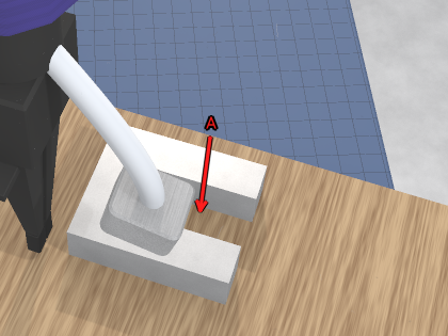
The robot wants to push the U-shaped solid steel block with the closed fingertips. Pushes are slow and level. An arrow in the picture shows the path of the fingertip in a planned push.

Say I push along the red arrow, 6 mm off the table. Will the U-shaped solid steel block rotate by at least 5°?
Yes
